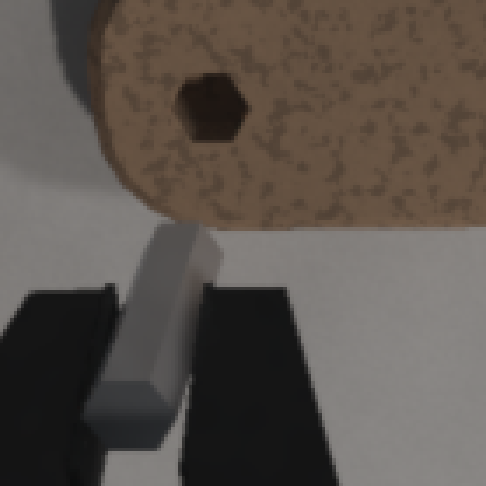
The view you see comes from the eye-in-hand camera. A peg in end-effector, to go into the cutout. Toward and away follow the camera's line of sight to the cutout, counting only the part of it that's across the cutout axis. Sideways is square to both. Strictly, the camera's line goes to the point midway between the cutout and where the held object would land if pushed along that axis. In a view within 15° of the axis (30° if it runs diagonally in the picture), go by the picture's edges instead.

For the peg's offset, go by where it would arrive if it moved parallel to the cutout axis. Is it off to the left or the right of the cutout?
right

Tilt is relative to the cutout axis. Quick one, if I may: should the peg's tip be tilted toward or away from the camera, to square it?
Away

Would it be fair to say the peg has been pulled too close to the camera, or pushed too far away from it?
pushed

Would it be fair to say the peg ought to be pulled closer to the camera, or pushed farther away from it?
pulled
